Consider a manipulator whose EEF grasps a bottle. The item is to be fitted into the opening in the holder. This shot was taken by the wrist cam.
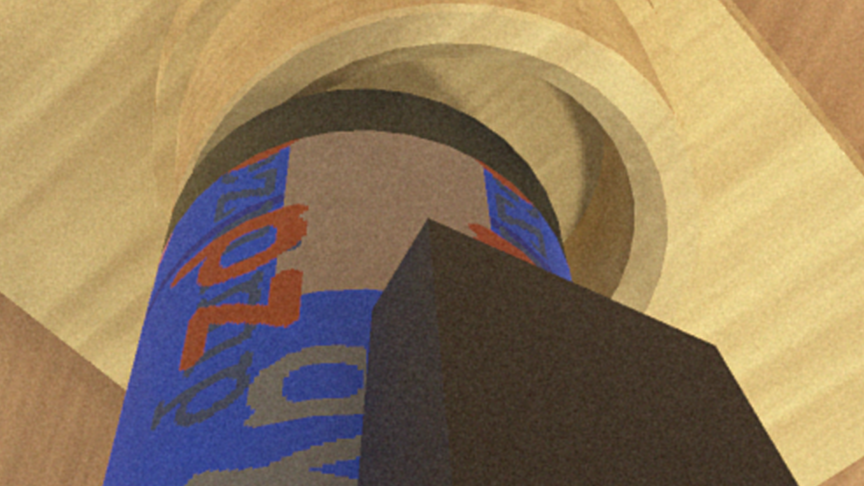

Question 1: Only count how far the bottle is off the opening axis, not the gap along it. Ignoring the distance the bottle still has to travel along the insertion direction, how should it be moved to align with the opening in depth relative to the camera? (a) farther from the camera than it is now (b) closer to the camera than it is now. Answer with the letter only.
a
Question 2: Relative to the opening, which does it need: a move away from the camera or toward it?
away
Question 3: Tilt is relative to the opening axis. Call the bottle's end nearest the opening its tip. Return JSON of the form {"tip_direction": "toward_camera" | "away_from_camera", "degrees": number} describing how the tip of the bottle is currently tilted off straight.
{"tip_direction": "away_from_camera", "degrees": 5}
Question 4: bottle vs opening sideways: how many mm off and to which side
5.4 mm, left
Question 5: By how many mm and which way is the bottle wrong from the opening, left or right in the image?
5.4 mm left
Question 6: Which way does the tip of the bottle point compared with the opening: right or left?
Right
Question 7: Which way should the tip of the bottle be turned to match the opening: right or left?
Left
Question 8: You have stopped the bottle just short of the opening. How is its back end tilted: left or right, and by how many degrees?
Left, 3°
